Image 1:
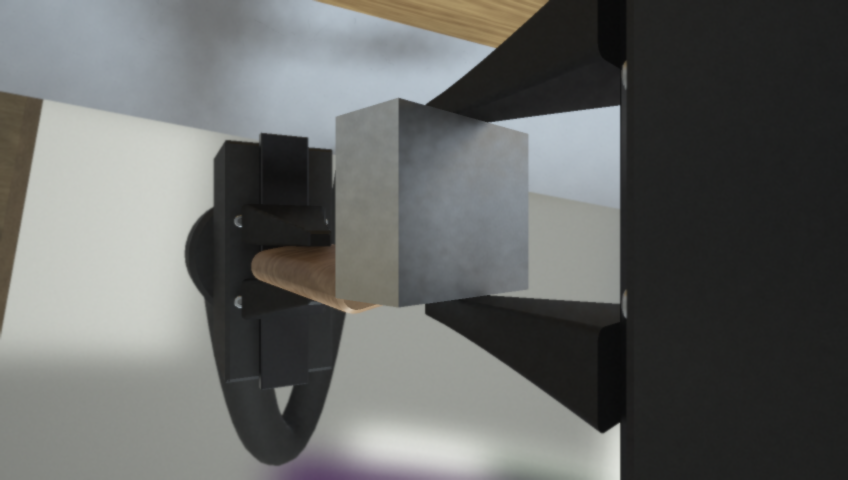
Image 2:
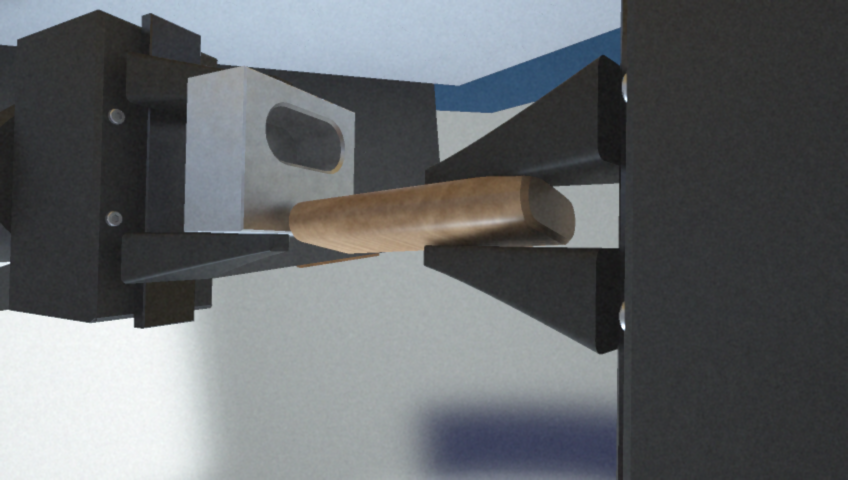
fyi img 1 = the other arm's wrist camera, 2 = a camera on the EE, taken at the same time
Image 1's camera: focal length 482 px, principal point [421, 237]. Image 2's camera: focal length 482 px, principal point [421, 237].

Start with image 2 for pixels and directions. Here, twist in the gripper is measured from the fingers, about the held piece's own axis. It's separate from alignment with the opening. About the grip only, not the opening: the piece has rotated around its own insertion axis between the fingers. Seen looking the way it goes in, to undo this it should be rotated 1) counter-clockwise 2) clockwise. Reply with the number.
1

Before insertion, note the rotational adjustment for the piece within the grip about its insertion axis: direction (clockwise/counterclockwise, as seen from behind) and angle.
Counterclockwise, 11°

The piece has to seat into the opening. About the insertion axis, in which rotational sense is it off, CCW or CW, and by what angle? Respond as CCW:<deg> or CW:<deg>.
CW:11

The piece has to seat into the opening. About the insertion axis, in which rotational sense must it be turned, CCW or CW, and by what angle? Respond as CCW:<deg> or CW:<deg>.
CCW:11

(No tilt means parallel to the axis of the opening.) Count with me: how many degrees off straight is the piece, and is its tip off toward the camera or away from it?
8 degrees, away from the camera.

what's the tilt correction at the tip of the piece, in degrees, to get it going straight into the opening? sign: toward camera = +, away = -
+8°

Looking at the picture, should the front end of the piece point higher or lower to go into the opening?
higher

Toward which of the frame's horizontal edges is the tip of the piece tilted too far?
Toward the bottom edge

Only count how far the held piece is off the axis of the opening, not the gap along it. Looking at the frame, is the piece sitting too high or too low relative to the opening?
Too low

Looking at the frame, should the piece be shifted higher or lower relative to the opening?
Higher
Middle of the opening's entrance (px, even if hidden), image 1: [406, 185]
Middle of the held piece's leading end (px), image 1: [387, 284]
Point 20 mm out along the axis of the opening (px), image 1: [360, 190]
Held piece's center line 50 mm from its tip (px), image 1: [311, 265]
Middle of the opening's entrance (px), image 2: [309, 140]
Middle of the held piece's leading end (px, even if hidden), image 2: [325, 229]
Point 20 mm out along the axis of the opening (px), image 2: [364, 134]
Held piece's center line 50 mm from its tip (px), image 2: [466, 217]
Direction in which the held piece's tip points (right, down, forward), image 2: [-0.81, 0.05, 0.59]
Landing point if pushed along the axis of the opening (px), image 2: [315, 229]
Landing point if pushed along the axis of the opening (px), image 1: [396, 284]

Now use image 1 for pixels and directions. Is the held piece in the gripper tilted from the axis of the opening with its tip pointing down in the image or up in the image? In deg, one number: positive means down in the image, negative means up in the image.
+3

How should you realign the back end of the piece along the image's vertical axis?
Tilt it down
